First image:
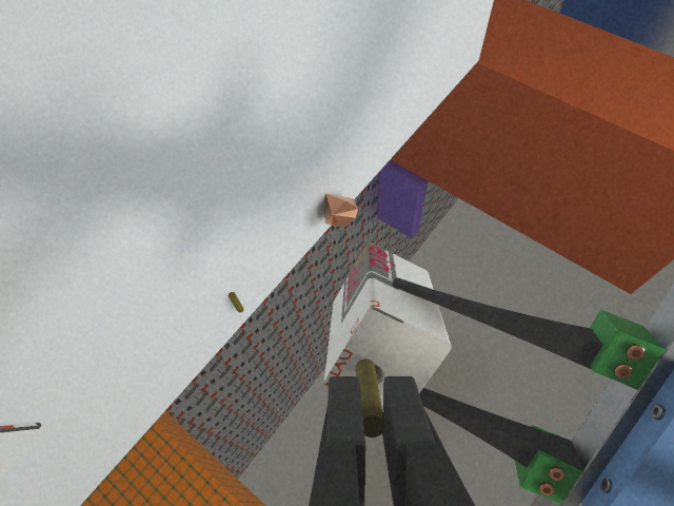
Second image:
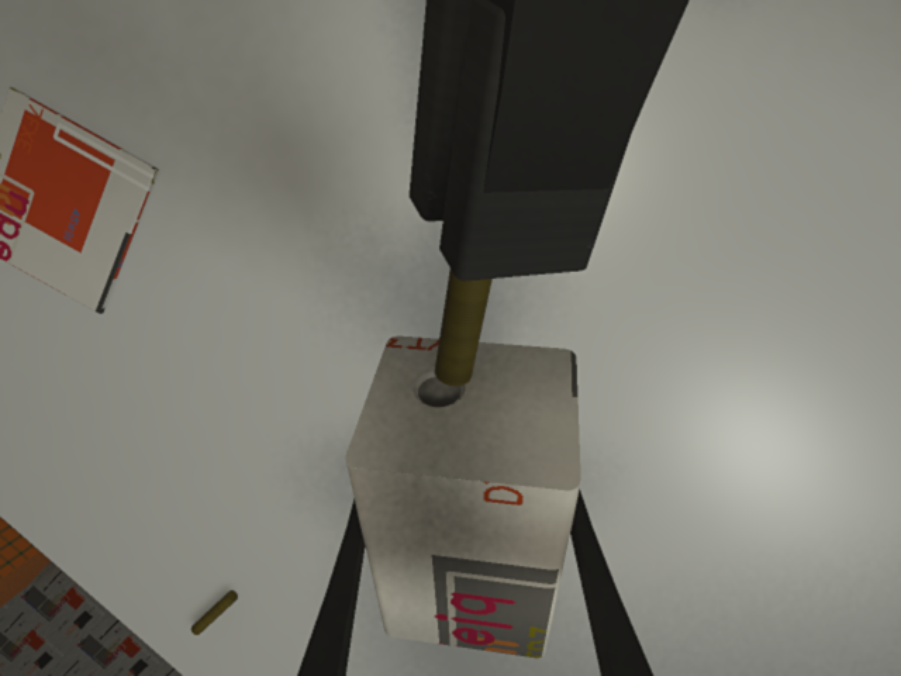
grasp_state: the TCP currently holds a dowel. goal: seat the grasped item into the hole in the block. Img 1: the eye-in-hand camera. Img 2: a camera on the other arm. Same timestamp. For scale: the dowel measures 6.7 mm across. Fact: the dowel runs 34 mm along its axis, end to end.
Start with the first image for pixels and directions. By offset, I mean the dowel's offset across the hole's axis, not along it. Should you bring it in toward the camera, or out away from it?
Out away from it

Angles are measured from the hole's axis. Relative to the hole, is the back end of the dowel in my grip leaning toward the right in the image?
Yes

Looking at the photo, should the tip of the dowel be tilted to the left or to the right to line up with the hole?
To the right.

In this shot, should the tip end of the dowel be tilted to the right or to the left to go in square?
It should be tilted to the right.

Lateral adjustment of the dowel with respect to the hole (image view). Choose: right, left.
Right

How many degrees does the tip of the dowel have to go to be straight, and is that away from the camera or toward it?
8°, toward the camera

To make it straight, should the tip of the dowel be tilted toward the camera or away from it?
The tip should be tilted 8° toward the camera.
